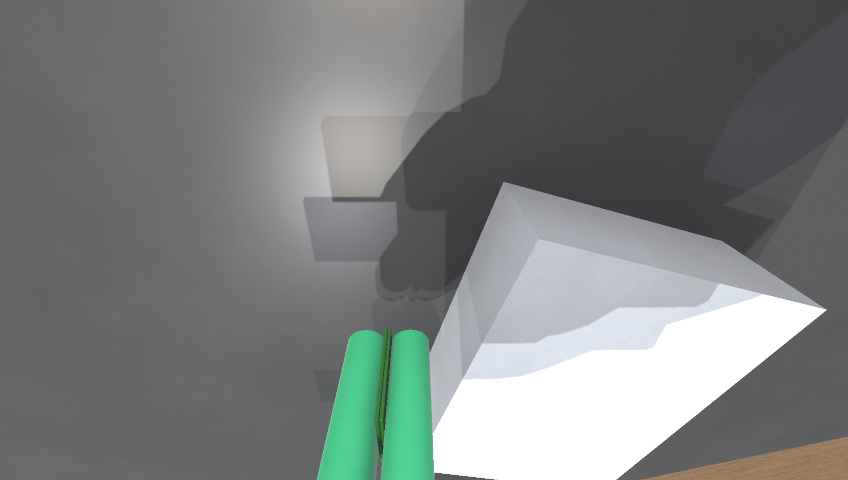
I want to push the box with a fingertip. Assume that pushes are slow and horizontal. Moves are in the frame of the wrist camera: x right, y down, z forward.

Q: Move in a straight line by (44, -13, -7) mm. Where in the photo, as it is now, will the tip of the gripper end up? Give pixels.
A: (522, 315)

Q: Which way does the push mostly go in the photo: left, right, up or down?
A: right

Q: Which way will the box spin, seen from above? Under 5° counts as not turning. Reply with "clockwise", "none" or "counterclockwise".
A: clockwise
